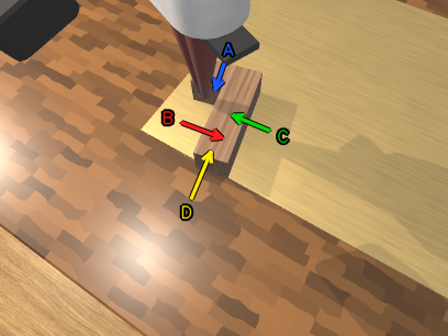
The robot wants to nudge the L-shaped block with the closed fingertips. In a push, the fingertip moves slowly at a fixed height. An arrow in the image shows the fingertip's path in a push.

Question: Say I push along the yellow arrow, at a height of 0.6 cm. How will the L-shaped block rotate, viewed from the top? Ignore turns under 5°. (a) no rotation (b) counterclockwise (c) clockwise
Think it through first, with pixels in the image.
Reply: The push goes from [191, 198] to [210, 152].
In the image, it goes mostly up.
The center of mass is at [225, 110]. Projected to the push's height, it's at [226, 115].
The push's line passes through the center of mass.
Pushing up, through the center of mass, slides it with almost no turn.
Answer: a
